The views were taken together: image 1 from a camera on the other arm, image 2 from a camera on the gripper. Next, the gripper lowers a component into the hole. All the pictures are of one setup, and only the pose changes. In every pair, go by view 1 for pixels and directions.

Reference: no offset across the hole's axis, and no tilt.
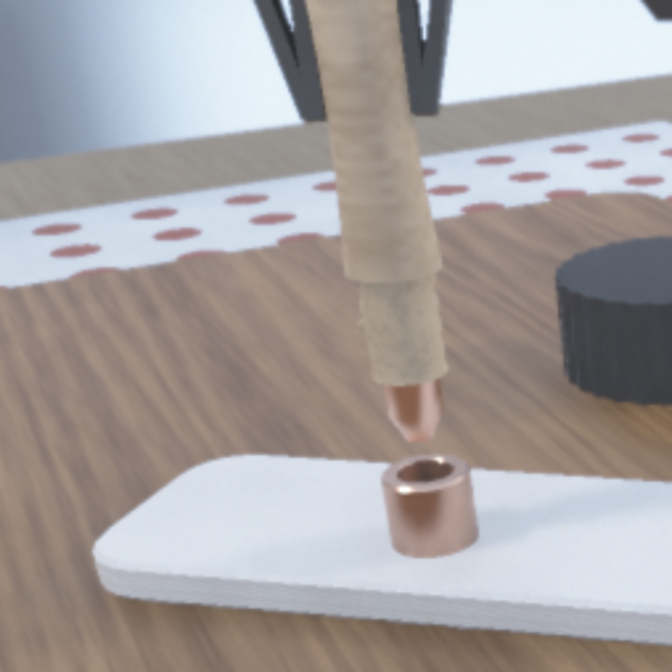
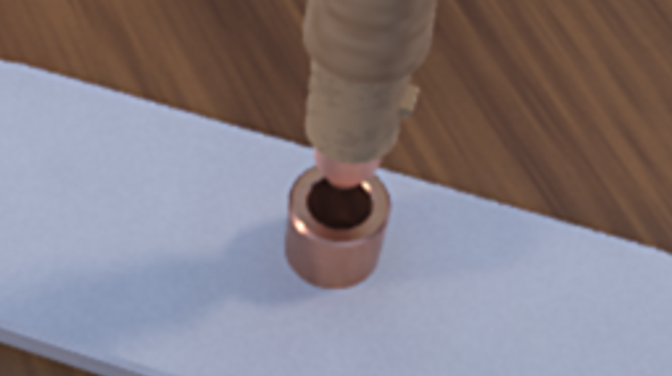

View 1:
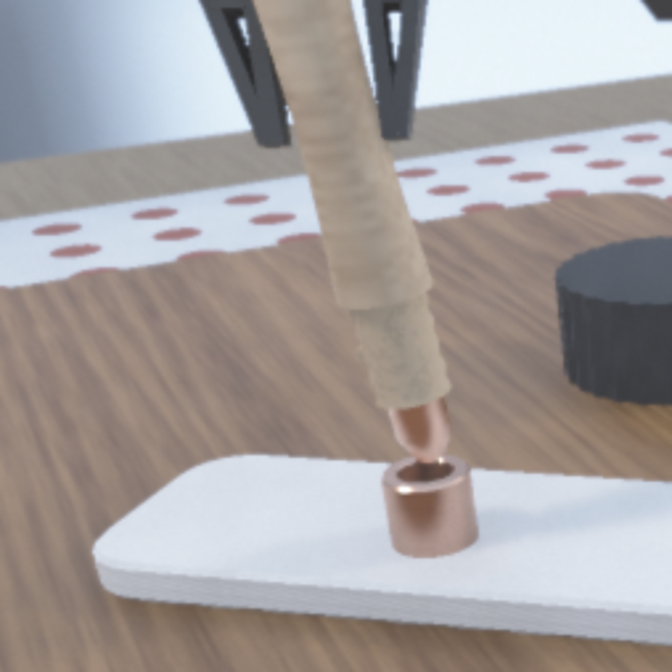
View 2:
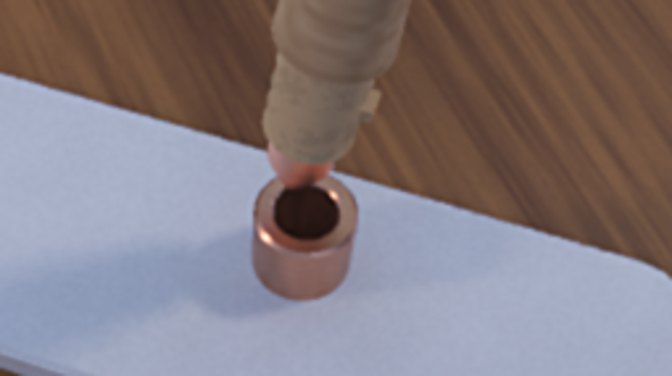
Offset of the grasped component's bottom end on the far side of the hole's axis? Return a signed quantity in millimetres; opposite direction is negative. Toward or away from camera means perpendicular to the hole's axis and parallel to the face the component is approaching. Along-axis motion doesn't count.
-2.7
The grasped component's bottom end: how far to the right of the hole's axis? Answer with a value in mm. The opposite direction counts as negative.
1.1
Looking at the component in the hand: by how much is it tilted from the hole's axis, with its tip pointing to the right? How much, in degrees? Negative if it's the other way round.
6.4
